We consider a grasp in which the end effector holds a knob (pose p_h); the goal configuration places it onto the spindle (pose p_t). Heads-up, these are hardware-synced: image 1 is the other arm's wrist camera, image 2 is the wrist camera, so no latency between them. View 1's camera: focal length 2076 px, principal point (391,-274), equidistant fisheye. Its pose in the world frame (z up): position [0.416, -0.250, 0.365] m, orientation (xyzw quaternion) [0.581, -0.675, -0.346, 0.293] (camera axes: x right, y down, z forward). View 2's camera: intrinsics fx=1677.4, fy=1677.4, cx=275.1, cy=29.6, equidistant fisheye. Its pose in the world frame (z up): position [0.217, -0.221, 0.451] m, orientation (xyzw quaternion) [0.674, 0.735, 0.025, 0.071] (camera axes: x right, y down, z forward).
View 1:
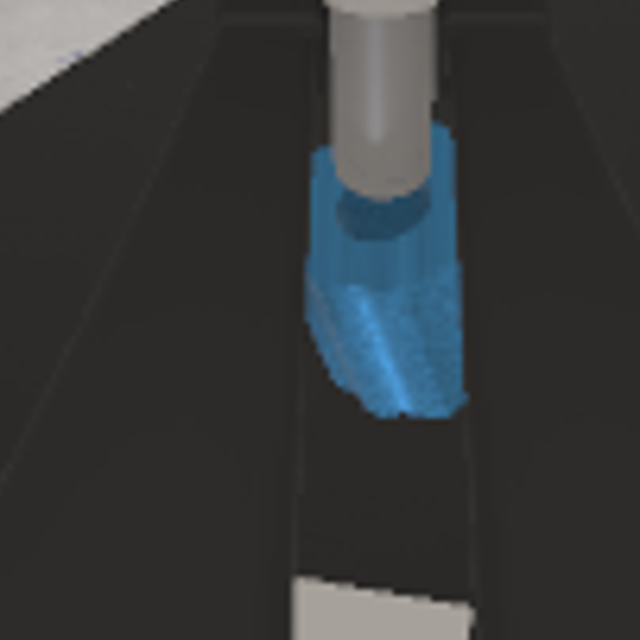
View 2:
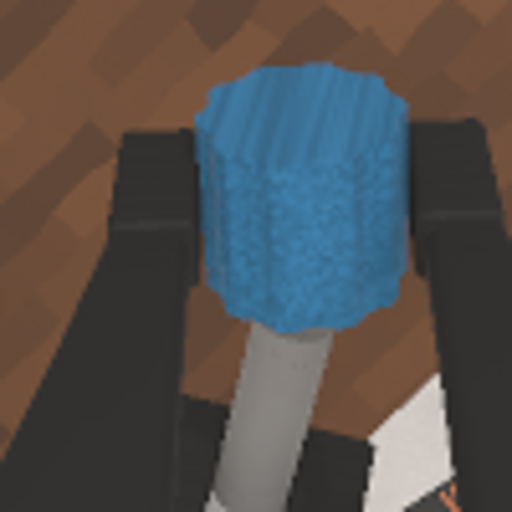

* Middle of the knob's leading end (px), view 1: (383,204)
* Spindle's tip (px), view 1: (382,162)
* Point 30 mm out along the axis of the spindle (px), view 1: (383,380)
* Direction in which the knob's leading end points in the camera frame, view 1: [-0.23, -0.80, -0.55]
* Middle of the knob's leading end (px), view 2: (307,273)
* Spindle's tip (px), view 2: (296,317)
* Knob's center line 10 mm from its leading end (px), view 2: (303,183)
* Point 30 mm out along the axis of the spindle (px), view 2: (366,42)
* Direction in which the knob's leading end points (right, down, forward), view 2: [0.04, 0.89, 0.45]
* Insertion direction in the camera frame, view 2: [-0.20, 0.88, 0.44]
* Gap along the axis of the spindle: 5 mm
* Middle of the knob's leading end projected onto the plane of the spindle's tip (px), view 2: (295,317)
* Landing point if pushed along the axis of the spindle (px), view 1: (383,162)
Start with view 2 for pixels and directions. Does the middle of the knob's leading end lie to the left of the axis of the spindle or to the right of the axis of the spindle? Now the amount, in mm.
0 mm
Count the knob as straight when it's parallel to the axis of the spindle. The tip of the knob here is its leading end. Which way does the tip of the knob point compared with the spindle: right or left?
Right
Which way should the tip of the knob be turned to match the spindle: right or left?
Left
